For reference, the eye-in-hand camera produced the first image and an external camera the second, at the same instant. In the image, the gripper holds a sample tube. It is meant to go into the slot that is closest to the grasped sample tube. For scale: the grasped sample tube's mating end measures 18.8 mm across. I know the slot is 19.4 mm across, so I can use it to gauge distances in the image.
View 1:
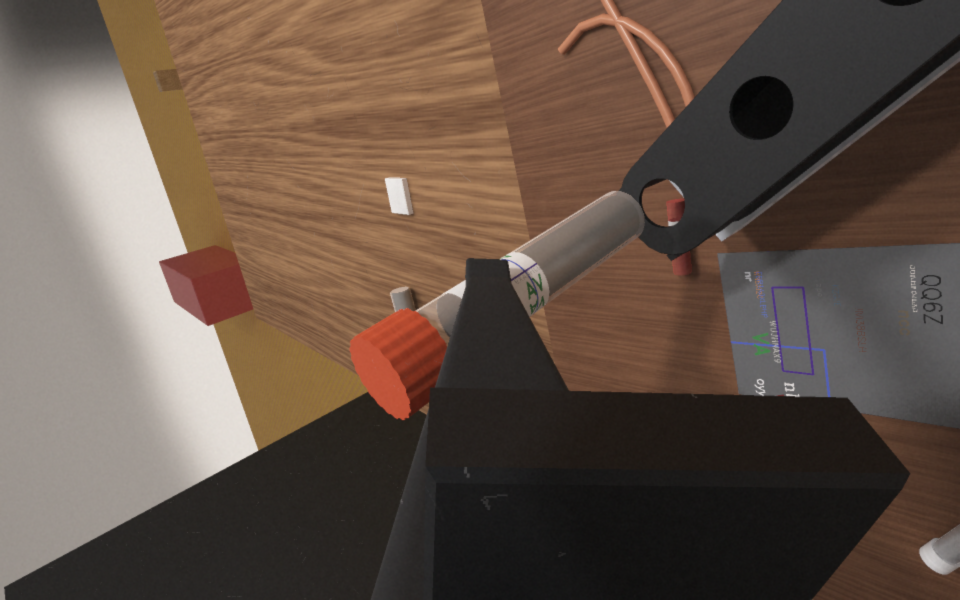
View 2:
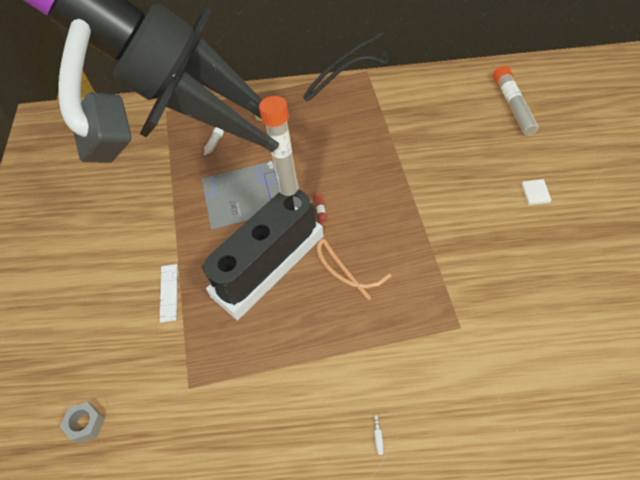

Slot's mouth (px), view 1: (661,203)
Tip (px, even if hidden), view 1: (622,215)
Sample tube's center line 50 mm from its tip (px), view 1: (530,277)
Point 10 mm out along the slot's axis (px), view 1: (647,210)
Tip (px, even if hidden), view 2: (288,189)
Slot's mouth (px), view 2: (292,202)
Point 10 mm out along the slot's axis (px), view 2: (291,197)
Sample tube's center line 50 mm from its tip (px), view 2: (281,153)
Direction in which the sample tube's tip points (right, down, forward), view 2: [0.08, 0.61, 0.79]
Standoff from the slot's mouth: 28 mm
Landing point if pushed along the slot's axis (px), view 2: (291,205)
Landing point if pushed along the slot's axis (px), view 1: (663,196)
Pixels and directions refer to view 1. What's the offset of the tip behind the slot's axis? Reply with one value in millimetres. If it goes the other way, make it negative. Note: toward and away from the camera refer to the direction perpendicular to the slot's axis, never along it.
-2
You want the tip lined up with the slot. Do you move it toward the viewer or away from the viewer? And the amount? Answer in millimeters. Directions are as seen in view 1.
Away, 2 mm
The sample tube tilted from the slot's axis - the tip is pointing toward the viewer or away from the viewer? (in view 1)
Toward
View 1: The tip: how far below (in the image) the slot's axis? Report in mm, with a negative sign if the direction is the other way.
-2
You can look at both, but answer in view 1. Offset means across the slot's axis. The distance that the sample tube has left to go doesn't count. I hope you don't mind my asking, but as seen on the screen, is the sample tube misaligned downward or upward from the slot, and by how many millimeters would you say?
Upward, 2 mm
